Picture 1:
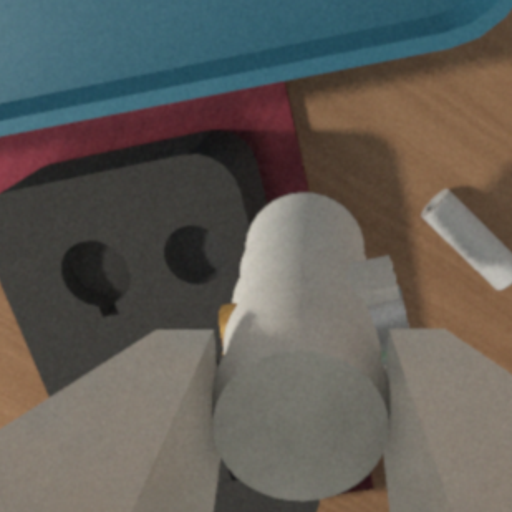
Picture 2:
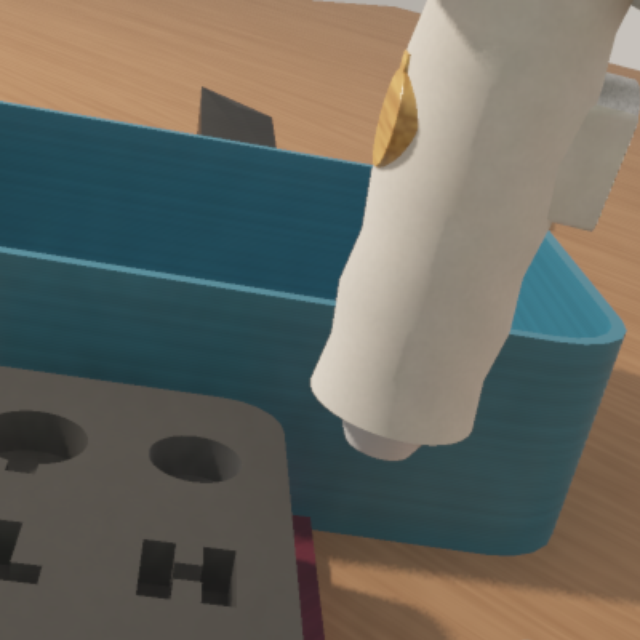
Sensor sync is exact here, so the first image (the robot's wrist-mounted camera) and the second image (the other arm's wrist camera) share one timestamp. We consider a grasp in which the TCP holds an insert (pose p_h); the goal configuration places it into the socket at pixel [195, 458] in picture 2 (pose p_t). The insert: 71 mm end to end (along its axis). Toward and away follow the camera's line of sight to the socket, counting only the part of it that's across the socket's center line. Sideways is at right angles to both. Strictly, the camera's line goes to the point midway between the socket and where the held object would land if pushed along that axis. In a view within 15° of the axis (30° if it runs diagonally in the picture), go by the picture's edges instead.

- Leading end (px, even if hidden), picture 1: [305, 241]
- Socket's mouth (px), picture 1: [194, 255]
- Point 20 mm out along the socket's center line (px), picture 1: [173, 291]
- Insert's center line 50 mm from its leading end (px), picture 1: [302, 352]
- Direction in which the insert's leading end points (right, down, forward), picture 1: [-0.01, -0.48, 0.88]
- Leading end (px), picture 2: [377, 442]
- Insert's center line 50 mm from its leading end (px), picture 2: [505, 66]
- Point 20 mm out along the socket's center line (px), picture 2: [216, 323]
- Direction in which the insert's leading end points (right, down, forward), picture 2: [-0.23, 0.84, 0.49]
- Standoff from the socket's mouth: 6 mm
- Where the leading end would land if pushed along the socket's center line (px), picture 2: [368, 480]
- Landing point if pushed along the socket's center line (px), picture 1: [307, 231]
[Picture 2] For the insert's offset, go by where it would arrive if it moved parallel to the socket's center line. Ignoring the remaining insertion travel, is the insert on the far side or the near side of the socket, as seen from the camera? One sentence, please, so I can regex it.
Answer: It is on the far side.
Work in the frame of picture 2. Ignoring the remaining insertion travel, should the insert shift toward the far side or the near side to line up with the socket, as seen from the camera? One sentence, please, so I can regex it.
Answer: It should shift toward the near side.
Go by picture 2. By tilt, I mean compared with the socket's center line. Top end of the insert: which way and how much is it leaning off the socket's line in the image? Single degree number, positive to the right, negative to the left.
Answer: 4°
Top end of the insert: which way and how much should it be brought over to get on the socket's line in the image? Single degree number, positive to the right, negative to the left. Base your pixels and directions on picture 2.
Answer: -4°
